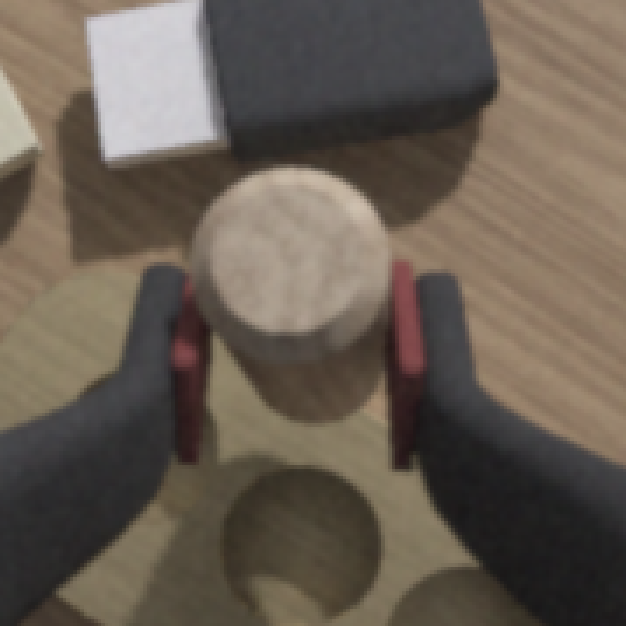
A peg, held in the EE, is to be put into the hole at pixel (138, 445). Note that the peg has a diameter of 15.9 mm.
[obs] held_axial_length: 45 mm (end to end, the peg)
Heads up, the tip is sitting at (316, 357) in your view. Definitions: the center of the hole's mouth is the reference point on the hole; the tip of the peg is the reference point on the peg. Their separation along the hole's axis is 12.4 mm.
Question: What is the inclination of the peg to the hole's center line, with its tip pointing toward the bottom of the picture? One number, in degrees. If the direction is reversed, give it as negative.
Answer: 1
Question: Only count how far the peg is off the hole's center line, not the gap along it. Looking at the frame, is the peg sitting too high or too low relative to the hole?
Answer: Too high
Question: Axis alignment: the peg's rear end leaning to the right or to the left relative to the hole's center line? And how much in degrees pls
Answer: left, 3 degrees
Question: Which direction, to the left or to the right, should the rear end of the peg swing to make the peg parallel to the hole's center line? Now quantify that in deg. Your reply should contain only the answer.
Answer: right, 3 degrees
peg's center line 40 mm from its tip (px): (292, 274)
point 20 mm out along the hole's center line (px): (111, 430)
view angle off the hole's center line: 10 degrees
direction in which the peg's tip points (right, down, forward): [0.11, 0.17, 0.98]
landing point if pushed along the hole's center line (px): (316, 373)
